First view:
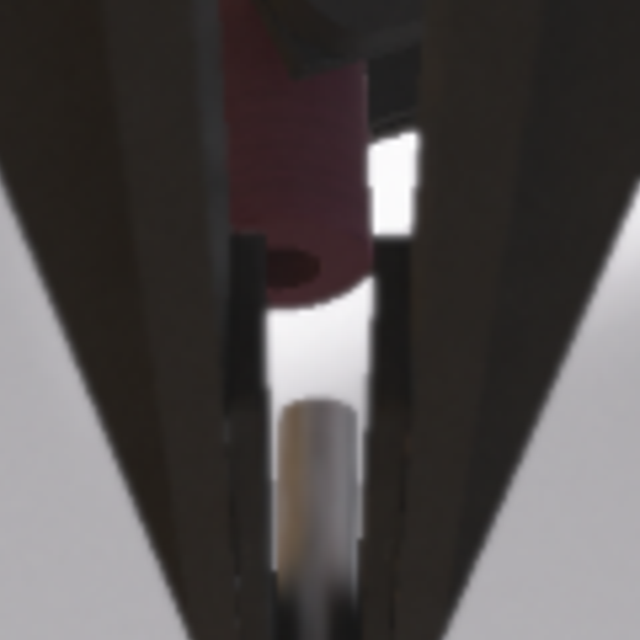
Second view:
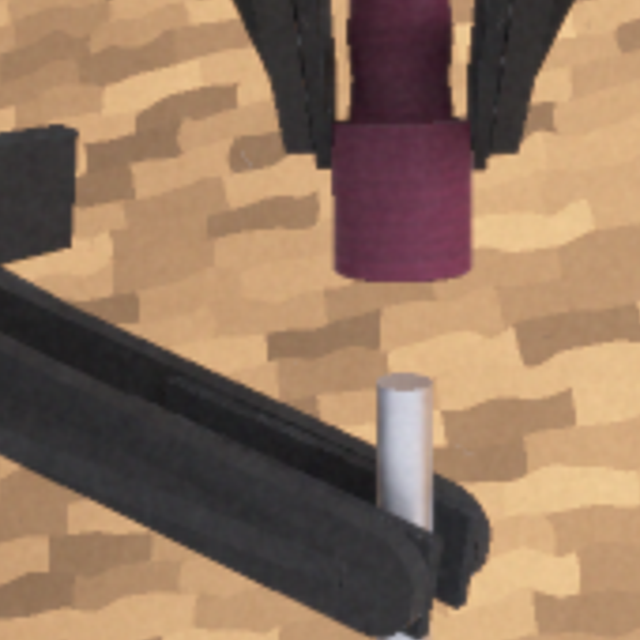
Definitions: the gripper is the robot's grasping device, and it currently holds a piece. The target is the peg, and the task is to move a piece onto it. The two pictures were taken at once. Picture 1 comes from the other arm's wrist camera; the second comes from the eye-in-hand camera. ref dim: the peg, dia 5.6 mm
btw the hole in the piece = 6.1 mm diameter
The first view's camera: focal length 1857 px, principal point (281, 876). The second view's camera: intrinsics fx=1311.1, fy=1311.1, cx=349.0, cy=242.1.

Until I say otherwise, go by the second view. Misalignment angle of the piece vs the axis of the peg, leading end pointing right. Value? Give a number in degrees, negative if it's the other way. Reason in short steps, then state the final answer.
Leading end at (403, 270)
20 mm back along its center line: (400, 68)
If it were straight, that would be at (403, 69)
The difference has a component of 2.9 px left
At about 10.33 px/mm, that's 2.9 / 10.33 = 0.3 mm
Its back end leans asin(0.3 / 20) = 1° that way, so its leading end points right
So: +1
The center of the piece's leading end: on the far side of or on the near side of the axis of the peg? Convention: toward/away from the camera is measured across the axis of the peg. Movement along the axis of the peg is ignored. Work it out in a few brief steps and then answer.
The second view: leading end at (403, 270), peg at (404, 381)
The first view: leading end at (279, 268), peg at (318, 415)
Let g be the gap along the axis, d the offset away from the second view's camera, and s the offset to the right in the second view
s ≈ -0.1 mm
In the second view it looks 11.0 mm out along the axis: 0.95 g + 0.32 d = 11.0
In the first view it looks -2.9 mm across the axis (right is positive): -0.84 d - 0.54 s = -2.9
Solving: g = 10.4 mm, d = 3.5 mm
So: Far side
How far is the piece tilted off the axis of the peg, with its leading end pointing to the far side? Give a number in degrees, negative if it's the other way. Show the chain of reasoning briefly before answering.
If it were straight, the piece would be seen about 76° from end-on
It's seen about 80° from end-on
Its back end leans 80 - 76 = 4° to the far side, so its leading end points to the near side
So: -4
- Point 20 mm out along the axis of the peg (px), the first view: (320, 166)
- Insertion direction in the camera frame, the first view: [-0.01, 0.98, -0.22]
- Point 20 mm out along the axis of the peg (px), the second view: (404, 182)
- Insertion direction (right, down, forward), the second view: [0.01, 0.98, 0.22]
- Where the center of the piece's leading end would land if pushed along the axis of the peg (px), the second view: (403, 370)
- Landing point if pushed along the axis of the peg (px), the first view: (277, 402)
